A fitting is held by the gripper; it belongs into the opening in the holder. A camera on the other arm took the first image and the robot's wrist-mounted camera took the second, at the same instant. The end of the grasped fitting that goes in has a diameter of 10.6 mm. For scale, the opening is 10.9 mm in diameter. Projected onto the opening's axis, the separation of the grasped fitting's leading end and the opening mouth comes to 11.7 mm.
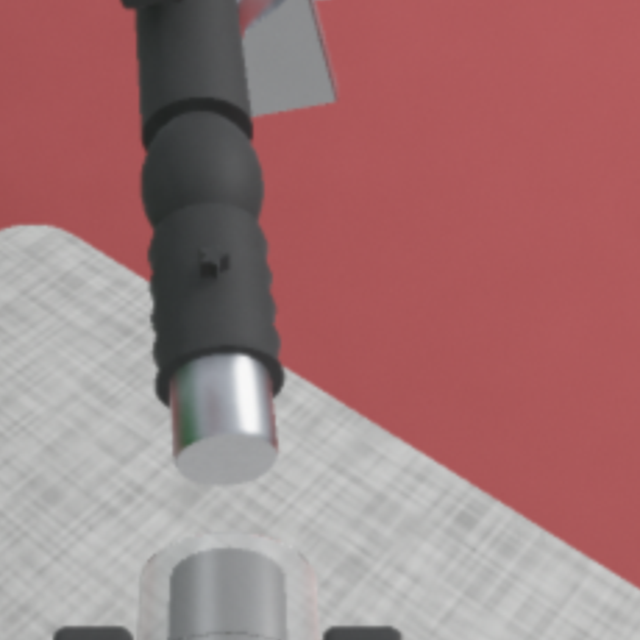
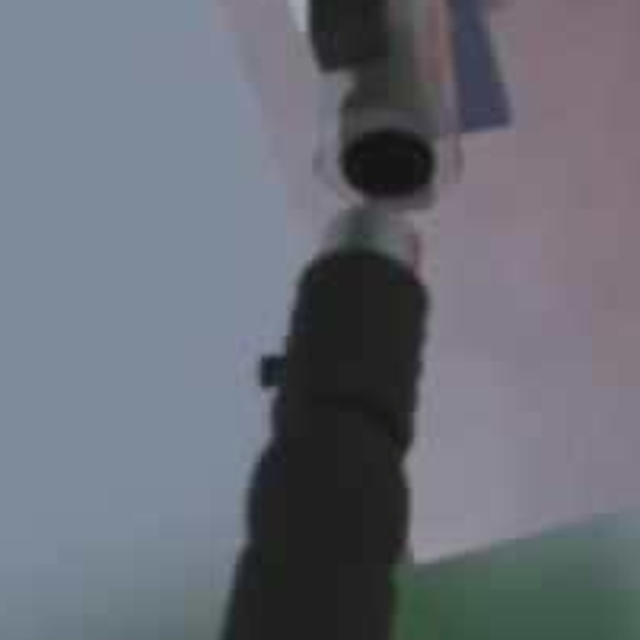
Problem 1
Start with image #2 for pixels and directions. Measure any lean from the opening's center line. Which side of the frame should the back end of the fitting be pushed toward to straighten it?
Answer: Right

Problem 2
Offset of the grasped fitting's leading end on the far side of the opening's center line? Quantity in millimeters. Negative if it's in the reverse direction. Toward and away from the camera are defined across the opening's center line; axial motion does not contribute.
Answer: 0.4

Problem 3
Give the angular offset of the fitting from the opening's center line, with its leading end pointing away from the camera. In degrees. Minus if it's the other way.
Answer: 3

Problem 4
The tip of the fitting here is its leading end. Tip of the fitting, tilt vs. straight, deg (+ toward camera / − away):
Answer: -3°

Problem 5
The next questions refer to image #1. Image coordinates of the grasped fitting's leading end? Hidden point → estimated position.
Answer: (226, 460)

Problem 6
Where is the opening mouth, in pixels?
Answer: (227, 581)

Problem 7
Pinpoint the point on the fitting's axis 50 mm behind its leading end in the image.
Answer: (193, 95)

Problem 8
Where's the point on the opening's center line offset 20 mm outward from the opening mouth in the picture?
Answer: (227, 405)

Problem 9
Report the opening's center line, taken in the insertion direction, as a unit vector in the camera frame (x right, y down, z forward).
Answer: [0.00, 0.58, -0.82]

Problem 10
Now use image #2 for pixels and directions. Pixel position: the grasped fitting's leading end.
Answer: (372, 241)

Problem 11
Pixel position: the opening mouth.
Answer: (387, 164)

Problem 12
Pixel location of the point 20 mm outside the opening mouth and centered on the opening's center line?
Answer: (394, 296)

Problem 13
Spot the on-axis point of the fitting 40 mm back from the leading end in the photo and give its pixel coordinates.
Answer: (320, 550)

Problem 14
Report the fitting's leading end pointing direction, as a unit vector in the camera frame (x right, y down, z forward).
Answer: [0.19, -0.51, 0.84]

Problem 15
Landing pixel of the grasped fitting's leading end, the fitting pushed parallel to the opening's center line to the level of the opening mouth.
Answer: (369, 167)

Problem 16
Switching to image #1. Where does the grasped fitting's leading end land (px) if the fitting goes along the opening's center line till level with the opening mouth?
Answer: (226, 568)

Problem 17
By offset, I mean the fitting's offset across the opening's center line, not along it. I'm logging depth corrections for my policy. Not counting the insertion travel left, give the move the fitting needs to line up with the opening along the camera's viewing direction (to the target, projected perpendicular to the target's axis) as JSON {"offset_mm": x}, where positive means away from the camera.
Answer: {"offset_mm": 2.1}
